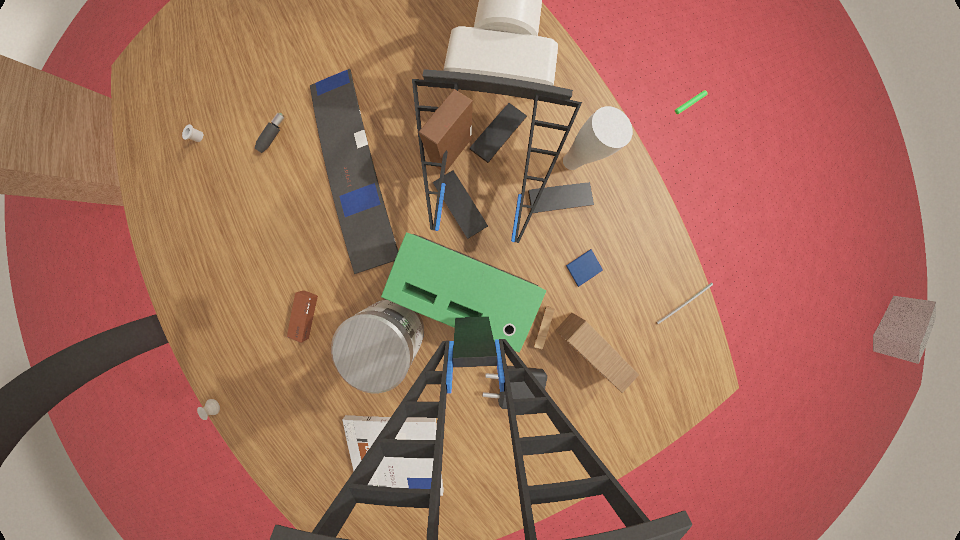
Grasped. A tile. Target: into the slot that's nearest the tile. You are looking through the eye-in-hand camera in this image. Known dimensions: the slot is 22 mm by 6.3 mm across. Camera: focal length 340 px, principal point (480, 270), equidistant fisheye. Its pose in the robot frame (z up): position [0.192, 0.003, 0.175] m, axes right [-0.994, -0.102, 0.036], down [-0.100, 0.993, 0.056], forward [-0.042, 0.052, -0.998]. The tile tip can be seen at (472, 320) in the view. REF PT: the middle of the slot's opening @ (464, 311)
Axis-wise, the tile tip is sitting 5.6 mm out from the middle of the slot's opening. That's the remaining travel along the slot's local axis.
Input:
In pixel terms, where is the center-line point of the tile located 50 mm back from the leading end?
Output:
(474, 355)
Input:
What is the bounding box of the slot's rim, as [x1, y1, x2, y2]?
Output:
[446, 300, 482, 322]
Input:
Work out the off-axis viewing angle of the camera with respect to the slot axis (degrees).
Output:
10.3°
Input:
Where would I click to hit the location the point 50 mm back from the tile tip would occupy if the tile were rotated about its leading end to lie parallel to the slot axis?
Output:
(473, 341)
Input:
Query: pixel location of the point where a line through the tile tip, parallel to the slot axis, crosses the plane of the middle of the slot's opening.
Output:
(472, 318)
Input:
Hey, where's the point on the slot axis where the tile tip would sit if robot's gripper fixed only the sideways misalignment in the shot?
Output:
(464, 313)
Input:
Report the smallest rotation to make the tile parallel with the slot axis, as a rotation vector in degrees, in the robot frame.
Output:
[8, 1, 0]
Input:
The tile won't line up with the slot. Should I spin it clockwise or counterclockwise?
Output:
Spin it 24.3° clockwise.
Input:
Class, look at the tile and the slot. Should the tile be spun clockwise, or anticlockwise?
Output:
clockwise
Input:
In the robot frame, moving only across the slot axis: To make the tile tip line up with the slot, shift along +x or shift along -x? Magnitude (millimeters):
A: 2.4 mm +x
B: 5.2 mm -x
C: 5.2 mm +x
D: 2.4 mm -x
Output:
C
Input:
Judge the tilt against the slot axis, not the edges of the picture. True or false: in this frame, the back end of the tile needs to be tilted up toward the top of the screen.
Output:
True
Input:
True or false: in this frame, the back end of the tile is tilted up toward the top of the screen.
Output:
False
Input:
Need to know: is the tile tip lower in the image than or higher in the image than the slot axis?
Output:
lower
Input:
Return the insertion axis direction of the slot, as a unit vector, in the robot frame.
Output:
[0.00, 0.00, -1.00]
